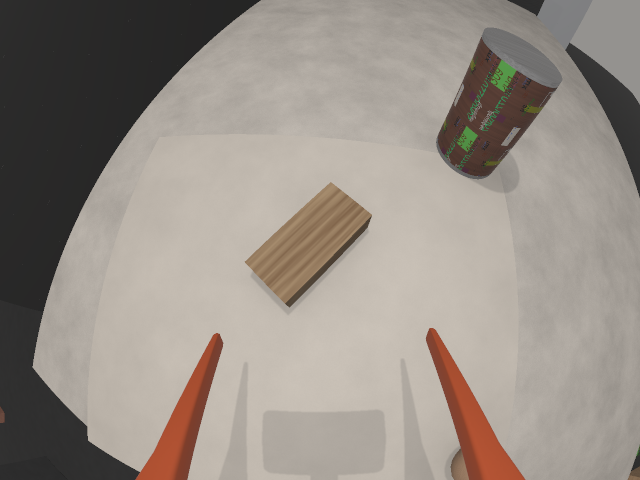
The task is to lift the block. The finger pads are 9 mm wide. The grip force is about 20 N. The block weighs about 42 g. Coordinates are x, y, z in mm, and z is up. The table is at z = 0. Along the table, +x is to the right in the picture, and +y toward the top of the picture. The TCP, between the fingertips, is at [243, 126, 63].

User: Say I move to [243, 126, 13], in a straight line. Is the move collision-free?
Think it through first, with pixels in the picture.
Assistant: Path of the gripper's tip: [324, 340] to [324, 339]
Height above the table: 63 mm to 13 mm
Nothing is in the way.
Answer: Yes
